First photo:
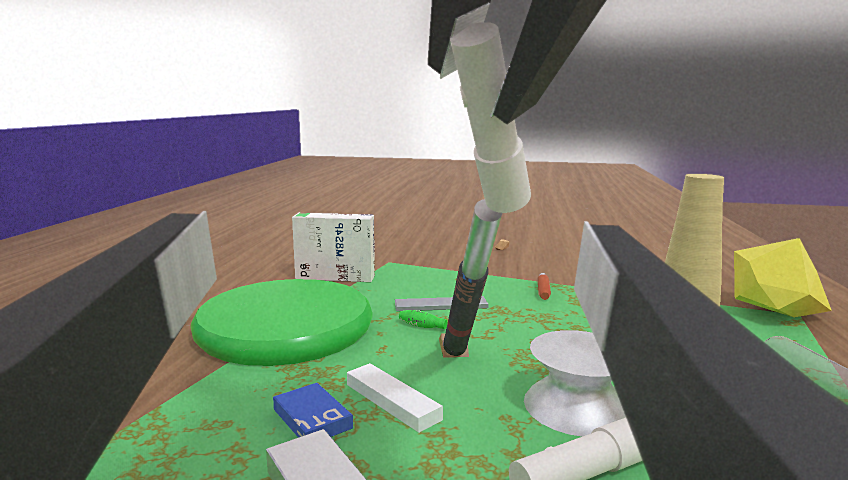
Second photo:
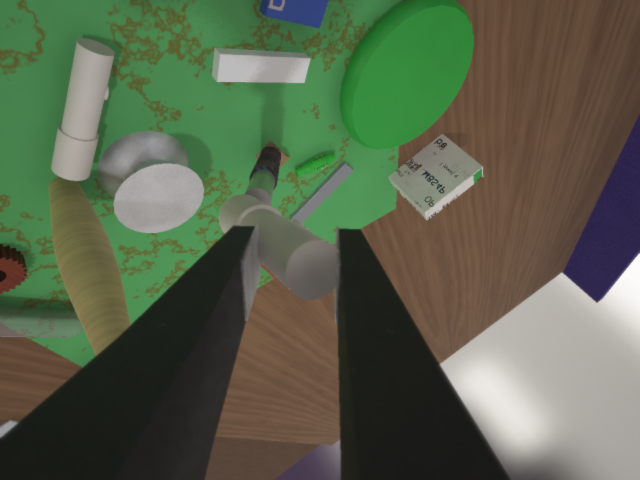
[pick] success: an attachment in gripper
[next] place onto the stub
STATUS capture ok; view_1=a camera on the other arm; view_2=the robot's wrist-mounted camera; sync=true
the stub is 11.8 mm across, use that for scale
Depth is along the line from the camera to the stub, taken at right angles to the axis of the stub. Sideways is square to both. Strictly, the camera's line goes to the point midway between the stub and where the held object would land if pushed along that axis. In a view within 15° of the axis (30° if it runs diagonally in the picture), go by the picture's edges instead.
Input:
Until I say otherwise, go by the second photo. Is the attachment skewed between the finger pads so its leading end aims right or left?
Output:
left

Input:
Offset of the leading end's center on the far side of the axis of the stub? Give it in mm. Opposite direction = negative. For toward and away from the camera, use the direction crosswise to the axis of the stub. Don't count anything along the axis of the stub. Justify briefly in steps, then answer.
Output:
The second photo: leading end at [242, 217], stub at [256, 202]
The first photo: leading end at [508, 197], stub at [488, 210]
Let g be the gap along the axis, d the offset away from the second photo's camera, and s the offset to the right in the second photo
s ≈ -3.5 mm
In the second photo it looks 7.4 mm out along the axis: 0.25 g + 0.97 d + 0.04 s = 7.4
In the first photo it looks 6.7 mm out along the axis: 0.62 g + 0.52 d + 0.58 s = 6.7
Solving: g = 9.6 mm, d = 5.3 mm
Answer: 5.3

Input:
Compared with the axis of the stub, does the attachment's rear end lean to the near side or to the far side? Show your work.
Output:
Leading end at [242, 217]
50 mm back along its center line: [287, 250]
If it were straight, that would be at [222, 266]
The difference has a component of 30.9 px to the near side
At about 3.31 px/mm, that's 30.9 / 3.31 = 9.3 mm
Its rear end leans asin(9.3 / 50) = 11° that way, so its leading end points to the far side
Answer: near side

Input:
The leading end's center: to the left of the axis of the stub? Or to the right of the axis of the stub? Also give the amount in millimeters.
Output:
3.5 mm left
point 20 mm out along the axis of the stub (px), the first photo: [496, 178]
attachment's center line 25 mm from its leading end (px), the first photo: [497, 147]
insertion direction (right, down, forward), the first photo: [-0.06, 0.57, 0.82]
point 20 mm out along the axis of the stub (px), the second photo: [252, 215]
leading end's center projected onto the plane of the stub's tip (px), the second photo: [244, 211]
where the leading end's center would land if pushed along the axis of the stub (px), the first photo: [503, 212]
